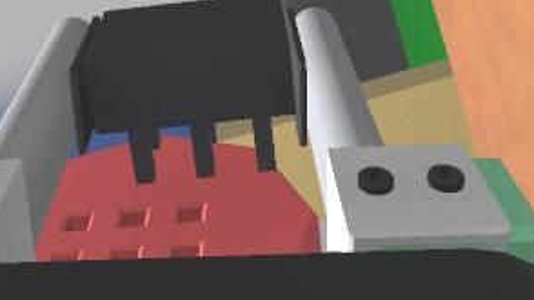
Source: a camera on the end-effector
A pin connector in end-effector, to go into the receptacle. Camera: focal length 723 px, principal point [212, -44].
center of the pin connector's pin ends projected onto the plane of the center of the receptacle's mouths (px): [214, 203]
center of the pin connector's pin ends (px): [207, 155]
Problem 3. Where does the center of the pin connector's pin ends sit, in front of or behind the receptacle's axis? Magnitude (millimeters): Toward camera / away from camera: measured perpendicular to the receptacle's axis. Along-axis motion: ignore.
4.8 mm behind
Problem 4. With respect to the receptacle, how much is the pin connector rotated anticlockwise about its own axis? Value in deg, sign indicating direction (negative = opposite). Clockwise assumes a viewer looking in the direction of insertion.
+2
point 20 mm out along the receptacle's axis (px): [113, 148]
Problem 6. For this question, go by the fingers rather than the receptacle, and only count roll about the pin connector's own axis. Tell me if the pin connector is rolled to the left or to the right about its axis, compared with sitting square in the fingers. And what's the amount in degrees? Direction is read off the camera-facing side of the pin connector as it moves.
0°
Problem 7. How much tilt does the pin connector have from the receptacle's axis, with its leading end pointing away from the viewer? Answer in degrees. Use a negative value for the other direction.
0
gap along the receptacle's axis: 11.5 mm
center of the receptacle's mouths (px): [129, 235]
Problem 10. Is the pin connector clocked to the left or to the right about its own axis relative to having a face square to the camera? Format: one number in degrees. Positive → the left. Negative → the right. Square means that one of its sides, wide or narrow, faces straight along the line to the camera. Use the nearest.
+6
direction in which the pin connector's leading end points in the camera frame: [0.12, 0.95, 0.29]
